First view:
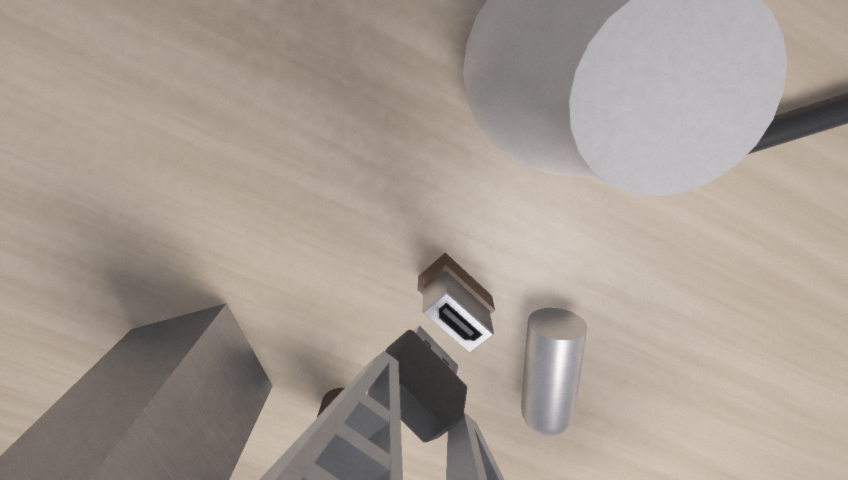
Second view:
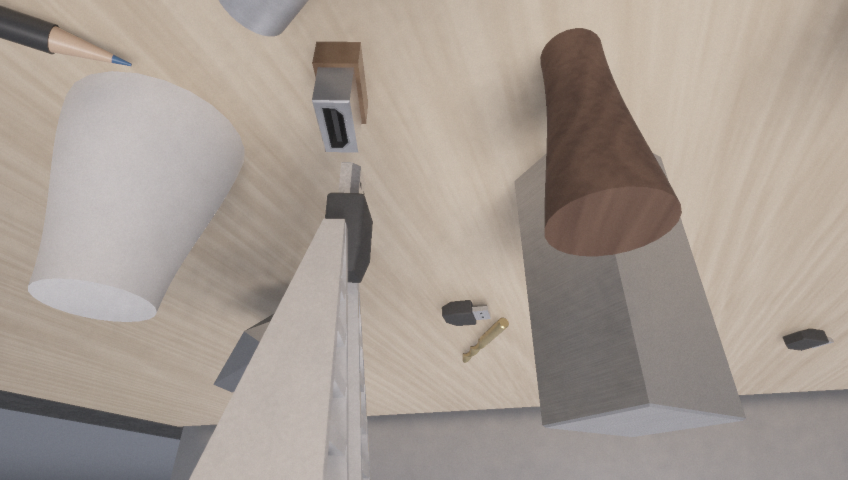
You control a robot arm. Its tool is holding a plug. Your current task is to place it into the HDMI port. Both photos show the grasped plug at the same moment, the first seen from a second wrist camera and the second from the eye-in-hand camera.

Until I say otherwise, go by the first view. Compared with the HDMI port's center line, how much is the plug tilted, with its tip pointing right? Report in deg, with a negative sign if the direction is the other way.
8

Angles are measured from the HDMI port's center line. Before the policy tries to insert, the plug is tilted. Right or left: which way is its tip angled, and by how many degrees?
Right, 8 degrees

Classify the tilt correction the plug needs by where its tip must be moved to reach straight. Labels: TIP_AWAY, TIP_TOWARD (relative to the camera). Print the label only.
TIP_TOWARD
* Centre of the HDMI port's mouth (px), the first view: [458, 323]
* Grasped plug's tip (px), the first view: [432, 350]
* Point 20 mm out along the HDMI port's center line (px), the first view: [462, 373]
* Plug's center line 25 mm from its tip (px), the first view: [414, 408]
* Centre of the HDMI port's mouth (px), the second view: [336, 129]
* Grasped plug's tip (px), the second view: [354, 174]
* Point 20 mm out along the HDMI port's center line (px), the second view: [327, 191]
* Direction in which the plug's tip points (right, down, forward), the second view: [0.03, -0.95, 0.30]
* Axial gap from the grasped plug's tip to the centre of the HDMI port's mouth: 11 mm
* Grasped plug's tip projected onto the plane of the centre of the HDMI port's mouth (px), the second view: [358, 141]
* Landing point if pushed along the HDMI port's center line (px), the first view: [432, 324]
